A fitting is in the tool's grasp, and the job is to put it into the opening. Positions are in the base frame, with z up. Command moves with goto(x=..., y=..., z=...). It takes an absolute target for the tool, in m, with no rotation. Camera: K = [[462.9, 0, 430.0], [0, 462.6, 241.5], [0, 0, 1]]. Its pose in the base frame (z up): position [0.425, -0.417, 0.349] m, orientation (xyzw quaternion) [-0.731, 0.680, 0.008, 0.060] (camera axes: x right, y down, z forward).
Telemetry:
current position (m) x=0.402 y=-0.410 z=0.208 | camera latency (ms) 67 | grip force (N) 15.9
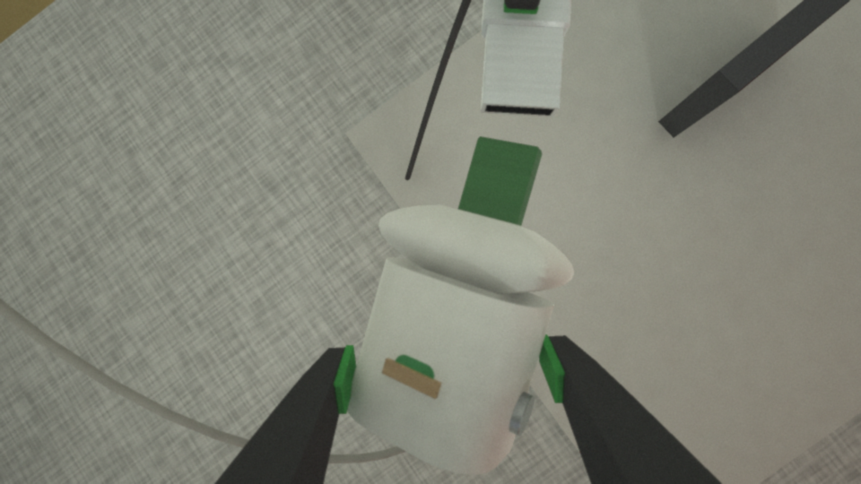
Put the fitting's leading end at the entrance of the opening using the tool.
goto(x=0.413, y=-0.412, z=0.204)
